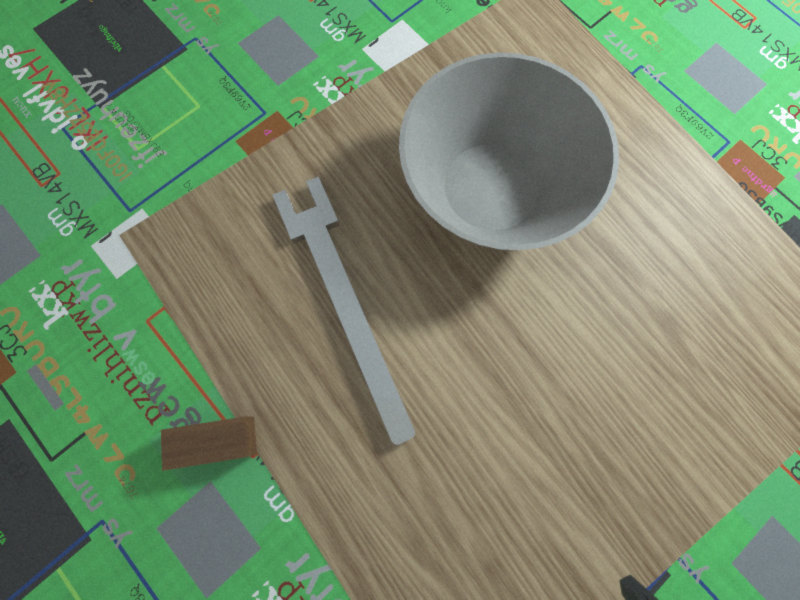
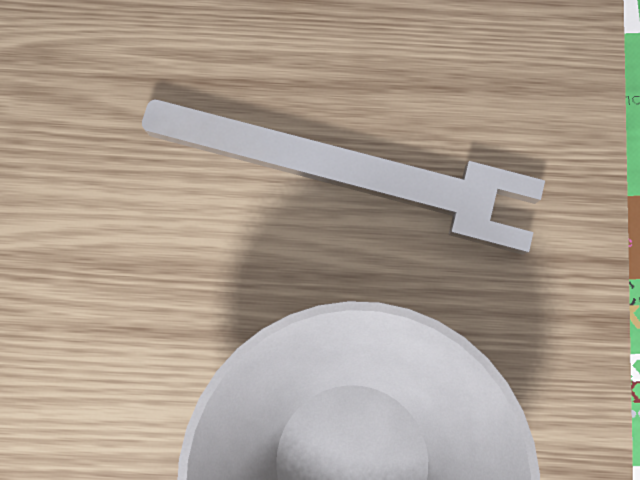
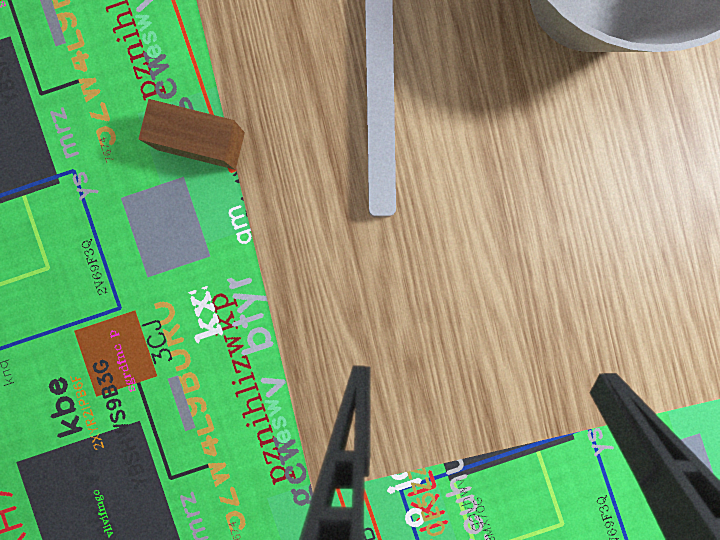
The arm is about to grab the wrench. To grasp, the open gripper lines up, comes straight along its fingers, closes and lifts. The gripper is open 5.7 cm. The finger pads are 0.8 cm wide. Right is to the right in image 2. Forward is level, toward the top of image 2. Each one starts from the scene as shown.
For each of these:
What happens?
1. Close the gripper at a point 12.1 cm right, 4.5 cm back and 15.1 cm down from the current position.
A finger hits the wrench on the way in.
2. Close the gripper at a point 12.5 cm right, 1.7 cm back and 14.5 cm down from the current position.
It's held firmly, and lifts cleanly.
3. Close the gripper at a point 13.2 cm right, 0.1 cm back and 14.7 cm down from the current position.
It's held firmly, and lifts cleanly.
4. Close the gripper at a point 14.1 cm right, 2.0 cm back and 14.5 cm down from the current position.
It's held firmly, and lifts cleanly.
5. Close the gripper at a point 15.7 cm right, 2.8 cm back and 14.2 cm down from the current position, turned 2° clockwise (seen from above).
It's held firmly, and lifts cleanly.
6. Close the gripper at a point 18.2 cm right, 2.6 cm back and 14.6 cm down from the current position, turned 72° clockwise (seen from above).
A finger hits the wrench on the way in.
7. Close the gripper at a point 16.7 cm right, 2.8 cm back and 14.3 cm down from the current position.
It's held firmly, and lifts cleanly.
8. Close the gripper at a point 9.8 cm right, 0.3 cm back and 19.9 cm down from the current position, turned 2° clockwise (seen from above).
A finger hits the table on the way in.
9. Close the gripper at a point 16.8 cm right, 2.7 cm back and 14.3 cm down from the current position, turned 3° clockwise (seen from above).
It's held firmly, and lifts cleanly.
